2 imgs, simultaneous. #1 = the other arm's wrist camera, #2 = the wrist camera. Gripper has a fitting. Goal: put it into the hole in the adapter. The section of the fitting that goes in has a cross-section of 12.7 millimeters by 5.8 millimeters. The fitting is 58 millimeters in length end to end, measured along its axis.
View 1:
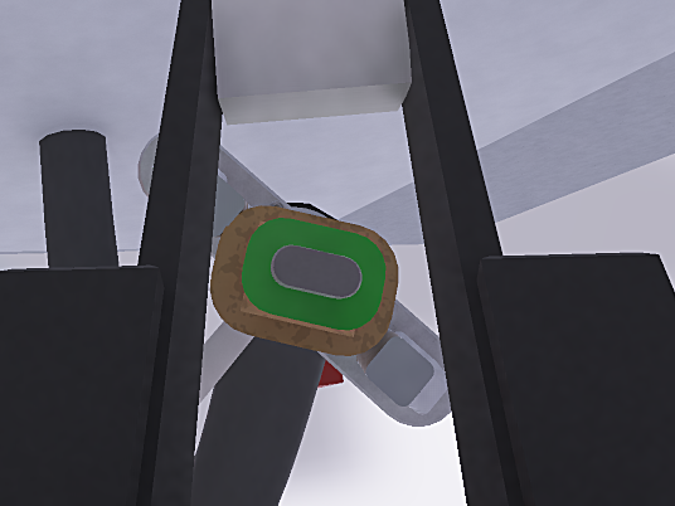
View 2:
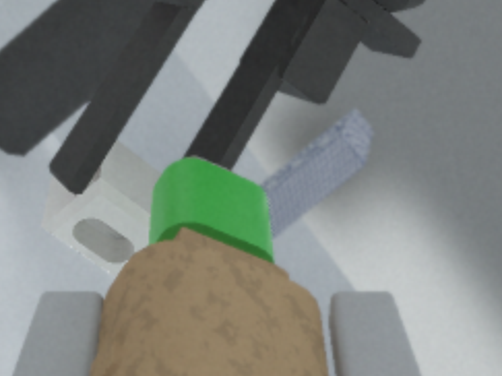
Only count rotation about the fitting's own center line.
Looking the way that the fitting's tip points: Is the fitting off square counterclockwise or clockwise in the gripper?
Clockwise

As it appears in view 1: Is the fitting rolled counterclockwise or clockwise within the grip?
Counterclockwise

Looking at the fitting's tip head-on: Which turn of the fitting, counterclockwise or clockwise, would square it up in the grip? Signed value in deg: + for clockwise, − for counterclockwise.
29

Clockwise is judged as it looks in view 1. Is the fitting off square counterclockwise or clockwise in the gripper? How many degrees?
Counterclockwise, 29 deg

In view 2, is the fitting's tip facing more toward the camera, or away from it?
Away
